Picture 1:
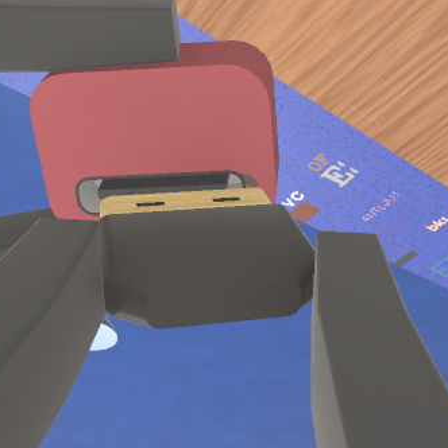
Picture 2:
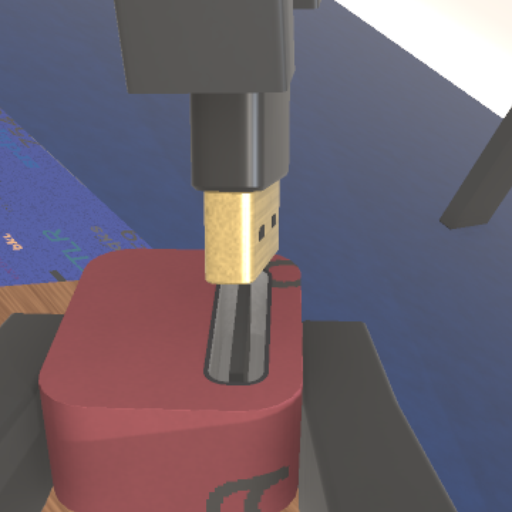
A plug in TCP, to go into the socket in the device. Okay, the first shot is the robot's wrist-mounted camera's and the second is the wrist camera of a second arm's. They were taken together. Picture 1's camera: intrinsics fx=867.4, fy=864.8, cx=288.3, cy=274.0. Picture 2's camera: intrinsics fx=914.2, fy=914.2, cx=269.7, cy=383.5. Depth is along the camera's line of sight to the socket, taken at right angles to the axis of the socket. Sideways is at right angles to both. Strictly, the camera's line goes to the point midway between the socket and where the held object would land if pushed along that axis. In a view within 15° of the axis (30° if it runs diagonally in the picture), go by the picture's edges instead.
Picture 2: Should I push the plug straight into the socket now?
No. Swing the plug's tail end 16° toward the camera, pivoting on its leading end. Roll it 6° counterclockwise, as seen from its tail end. Move the plug 0.6 mm left and 4.9 mm toward the camera. Then push it straight in.
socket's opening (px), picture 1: [160, 193]
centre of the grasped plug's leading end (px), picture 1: [184, 206]
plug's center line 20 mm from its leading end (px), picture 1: [204, 255]
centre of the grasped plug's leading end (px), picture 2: [245, 264]
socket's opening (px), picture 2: [240, 319]
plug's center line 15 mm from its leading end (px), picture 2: [245, 145]
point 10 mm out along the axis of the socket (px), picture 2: [240, 248]
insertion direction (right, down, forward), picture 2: [-0.02, 0.84, 0.55]
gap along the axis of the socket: 5.4 mm
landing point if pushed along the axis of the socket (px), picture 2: [245, 301]
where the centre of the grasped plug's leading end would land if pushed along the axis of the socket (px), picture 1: [188, 194]
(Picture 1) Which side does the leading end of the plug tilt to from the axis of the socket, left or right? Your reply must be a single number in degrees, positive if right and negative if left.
-15
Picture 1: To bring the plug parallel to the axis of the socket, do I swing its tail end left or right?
left
